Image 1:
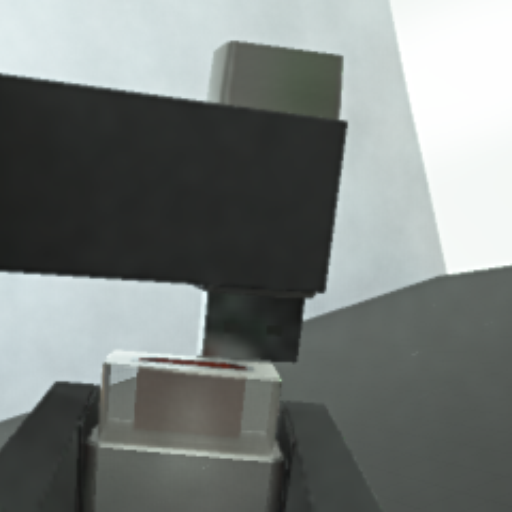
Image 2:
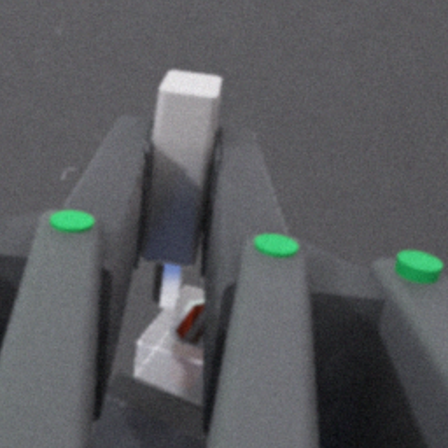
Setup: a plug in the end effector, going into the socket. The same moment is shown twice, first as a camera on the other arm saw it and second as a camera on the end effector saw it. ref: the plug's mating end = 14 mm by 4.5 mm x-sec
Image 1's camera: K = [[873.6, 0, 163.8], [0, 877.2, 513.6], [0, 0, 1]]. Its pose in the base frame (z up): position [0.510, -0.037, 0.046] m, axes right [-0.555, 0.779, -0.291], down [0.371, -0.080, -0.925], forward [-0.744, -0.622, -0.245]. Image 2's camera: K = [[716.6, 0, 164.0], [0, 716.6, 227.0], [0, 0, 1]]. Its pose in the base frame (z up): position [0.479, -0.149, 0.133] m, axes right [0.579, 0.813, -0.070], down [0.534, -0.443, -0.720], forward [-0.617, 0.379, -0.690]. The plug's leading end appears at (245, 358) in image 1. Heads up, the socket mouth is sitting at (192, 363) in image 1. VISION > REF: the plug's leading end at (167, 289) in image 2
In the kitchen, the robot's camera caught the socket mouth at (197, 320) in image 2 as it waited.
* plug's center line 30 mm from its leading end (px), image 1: (269, 127)
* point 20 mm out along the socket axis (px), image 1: (206, 203)
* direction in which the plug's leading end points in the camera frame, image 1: [-0.08, 0.95, 0.31]
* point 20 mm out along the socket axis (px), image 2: (212, 215)
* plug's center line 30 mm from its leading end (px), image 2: (185, 134)
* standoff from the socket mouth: 0.1 mm
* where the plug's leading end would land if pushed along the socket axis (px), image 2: (167, 289)
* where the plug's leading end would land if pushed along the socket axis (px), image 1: (245, 359)
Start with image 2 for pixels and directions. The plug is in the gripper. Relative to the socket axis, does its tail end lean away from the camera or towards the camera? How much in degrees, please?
0 degrees
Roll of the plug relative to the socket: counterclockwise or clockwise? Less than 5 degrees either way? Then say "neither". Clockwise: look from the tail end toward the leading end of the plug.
counterclockwise
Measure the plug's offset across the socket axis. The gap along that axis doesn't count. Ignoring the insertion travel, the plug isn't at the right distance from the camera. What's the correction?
Bring it closer to the camera.
